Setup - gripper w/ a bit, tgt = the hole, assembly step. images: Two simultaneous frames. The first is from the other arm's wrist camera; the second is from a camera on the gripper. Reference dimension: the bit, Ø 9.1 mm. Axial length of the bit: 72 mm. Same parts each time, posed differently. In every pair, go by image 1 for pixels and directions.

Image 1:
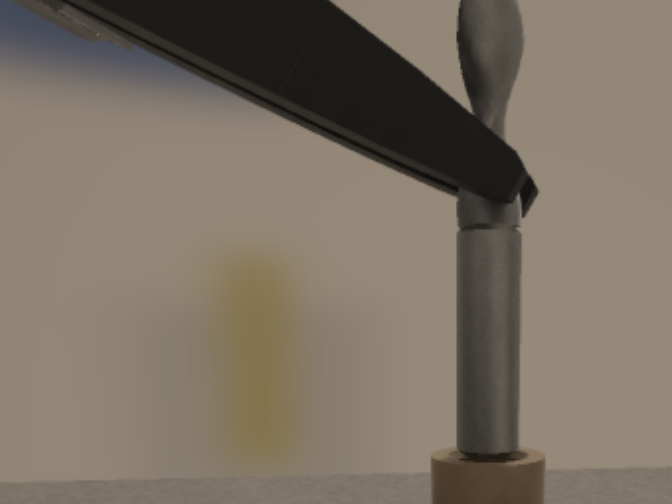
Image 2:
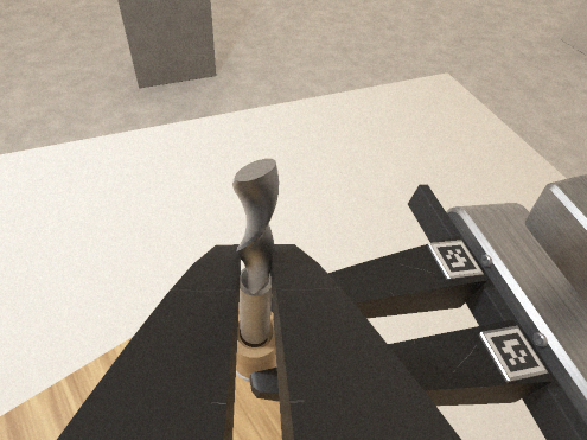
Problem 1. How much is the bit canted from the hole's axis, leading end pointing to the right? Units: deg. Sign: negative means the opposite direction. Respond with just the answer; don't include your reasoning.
0.0
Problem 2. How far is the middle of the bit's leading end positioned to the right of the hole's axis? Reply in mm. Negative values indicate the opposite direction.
-0.1
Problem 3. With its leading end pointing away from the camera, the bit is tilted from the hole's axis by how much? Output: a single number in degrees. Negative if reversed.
0.0
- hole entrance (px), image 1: (488, 454)

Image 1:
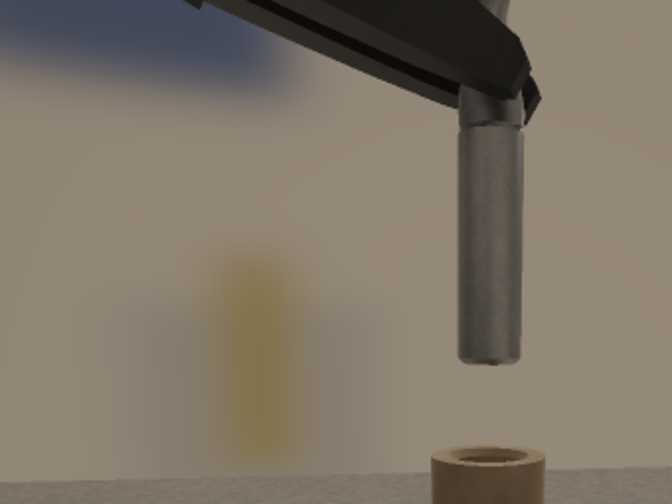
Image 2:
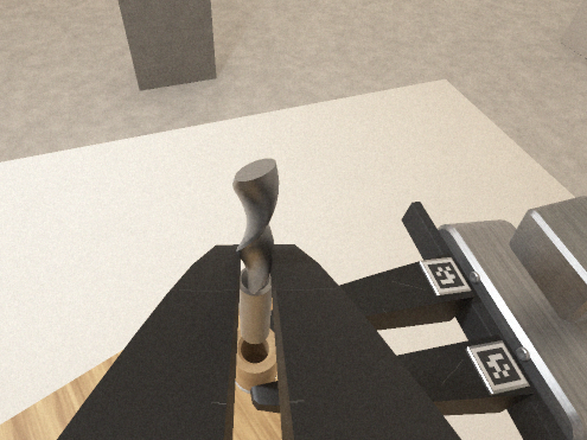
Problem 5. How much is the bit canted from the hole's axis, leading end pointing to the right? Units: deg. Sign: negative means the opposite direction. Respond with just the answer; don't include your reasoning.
0.0
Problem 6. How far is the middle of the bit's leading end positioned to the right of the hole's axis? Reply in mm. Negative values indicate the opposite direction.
0.0
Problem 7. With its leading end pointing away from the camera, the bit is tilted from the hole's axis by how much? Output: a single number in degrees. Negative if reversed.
0.0
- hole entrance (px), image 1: (488, 454)

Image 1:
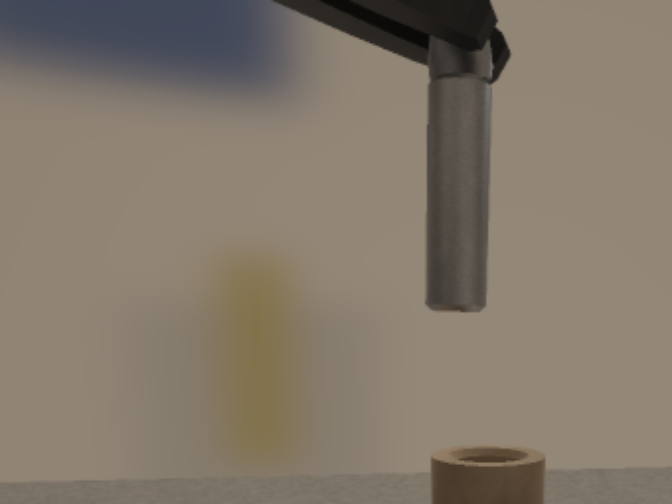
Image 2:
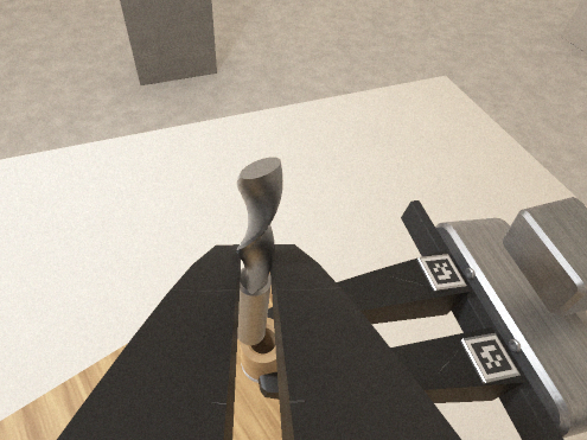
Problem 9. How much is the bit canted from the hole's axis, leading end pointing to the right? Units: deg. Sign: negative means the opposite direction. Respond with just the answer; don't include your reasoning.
-1.1
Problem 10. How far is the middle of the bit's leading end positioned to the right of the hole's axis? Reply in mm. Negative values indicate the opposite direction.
-4.9
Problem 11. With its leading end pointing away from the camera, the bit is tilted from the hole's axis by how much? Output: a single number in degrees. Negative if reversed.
2.1
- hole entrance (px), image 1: (488, 454)

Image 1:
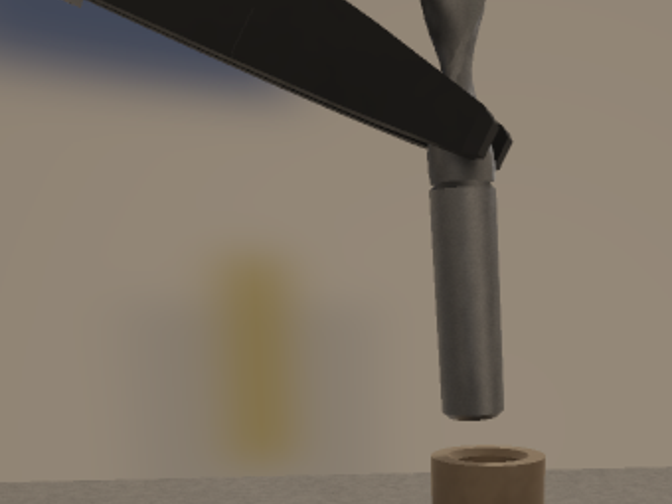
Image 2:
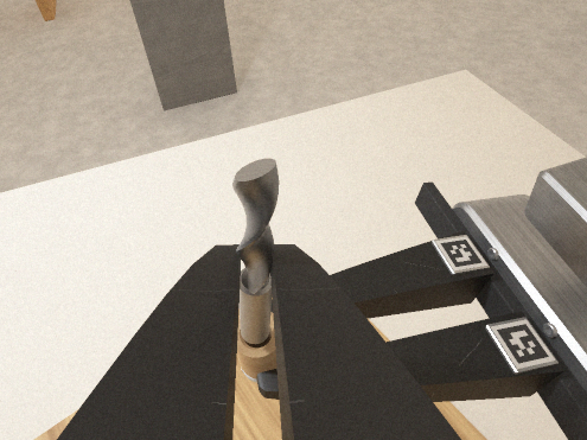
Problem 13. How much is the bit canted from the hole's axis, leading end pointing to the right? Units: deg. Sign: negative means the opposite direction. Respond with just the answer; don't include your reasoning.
2.9
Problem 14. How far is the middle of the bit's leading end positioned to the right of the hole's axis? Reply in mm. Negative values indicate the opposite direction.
-2.2
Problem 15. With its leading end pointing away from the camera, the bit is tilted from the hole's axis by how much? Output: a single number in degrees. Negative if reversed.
5.1
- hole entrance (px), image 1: (488, 454)

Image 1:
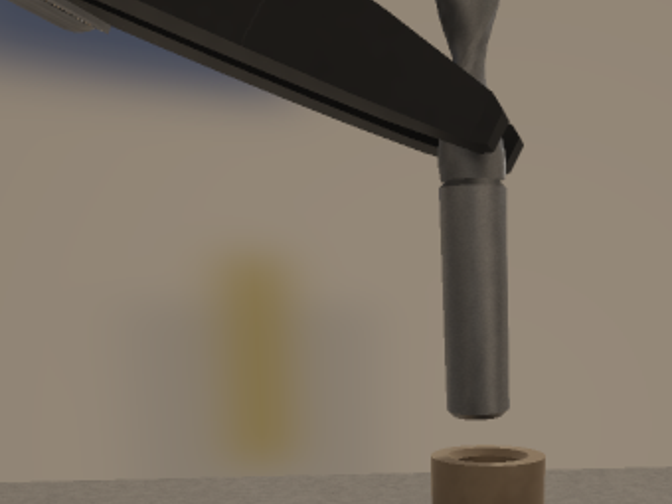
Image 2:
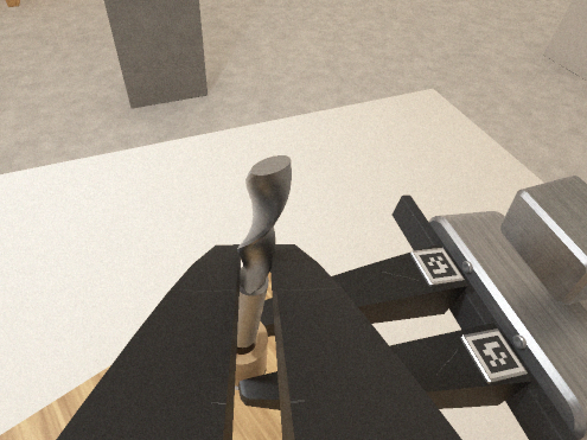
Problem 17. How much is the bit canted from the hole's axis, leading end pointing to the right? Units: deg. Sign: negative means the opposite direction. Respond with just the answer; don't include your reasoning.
1.7
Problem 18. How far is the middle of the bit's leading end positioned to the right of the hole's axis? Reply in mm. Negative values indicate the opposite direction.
-1.5
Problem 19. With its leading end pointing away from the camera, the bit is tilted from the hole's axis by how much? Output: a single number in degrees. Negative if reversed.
5.5
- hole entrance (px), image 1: (488, 454)

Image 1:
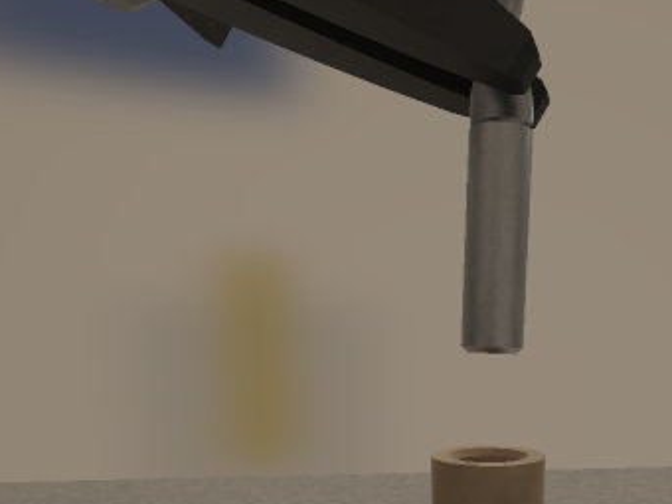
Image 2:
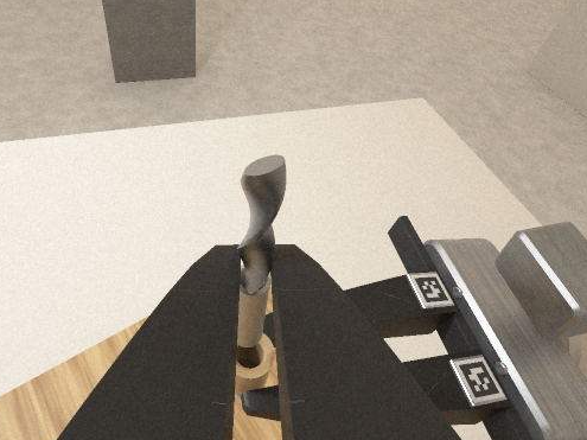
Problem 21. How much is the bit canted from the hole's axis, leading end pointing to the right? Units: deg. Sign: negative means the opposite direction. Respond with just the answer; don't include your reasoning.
-1.9
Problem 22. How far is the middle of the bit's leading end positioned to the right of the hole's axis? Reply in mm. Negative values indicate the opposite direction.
0.4
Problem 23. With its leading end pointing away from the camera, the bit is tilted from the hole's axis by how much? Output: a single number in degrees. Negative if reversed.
-2.1
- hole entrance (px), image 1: (488, 454)
